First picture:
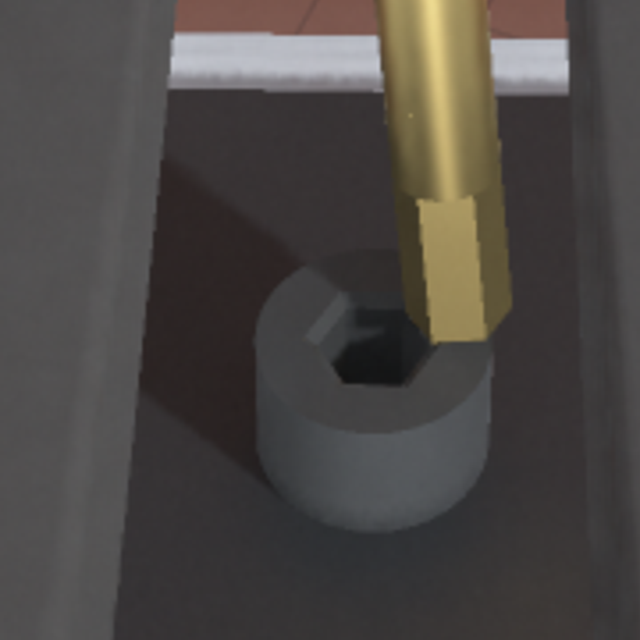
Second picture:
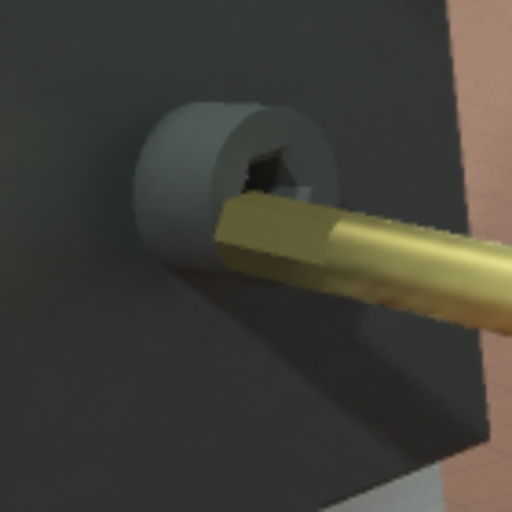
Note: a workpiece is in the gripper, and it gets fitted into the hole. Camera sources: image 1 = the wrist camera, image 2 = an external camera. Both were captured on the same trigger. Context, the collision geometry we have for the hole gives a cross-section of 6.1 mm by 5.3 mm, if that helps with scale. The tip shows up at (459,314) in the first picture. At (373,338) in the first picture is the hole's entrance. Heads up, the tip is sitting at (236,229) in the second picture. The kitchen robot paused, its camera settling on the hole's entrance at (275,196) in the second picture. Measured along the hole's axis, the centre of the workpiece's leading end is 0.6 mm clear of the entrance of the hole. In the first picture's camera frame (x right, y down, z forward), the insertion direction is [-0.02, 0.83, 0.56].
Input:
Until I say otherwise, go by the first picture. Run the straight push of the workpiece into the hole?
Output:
No. Swing the workpiece's tail end 5° right and 8° to the near side, pivoting on its tip. Shift the workpiece 4.6 mm left and 1.3 mm to the near side. Then guide it straight in.
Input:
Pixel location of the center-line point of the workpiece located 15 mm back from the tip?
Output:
(438,89)
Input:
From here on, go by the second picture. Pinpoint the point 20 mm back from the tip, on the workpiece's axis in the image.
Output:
(469,282)
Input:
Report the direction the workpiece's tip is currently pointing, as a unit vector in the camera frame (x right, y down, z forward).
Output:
[-0.78, -0.20, 0.59]
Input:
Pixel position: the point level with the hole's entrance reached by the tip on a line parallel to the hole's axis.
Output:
(231,228)
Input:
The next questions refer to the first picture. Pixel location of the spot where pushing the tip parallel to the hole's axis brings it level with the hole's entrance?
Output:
(459,321)
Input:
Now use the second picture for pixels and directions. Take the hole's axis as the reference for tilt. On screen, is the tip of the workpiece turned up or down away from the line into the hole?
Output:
up
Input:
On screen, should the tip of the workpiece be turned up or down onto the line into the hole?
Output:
down
